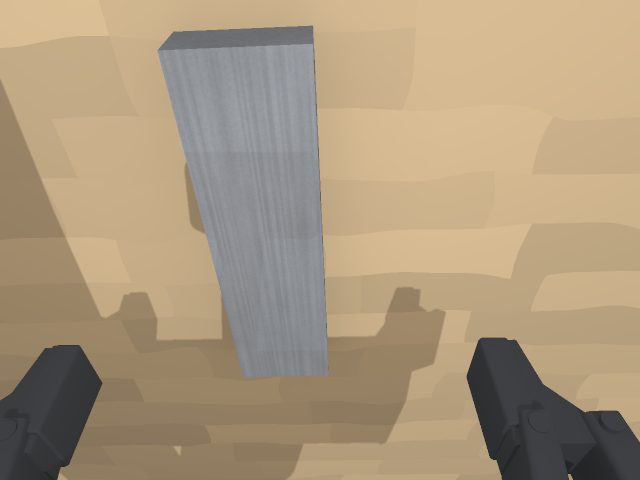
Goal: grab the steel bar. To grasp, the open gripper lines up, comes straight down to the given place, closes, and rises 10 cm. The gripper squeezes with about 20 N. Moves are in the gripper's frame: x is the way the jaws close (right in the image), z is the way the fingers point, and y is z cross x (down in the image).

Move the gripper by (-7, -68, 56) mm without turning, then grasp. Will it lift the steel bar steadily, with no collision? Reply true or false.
false

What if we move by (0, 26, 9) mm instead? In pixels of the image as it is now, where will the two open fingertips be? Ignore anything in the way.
(132, 386) and (447, 381)

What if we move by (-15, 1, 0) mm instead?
(40, 368) and (415, 362)

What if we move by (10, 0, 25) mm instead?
(157, 294) and (483, 288)
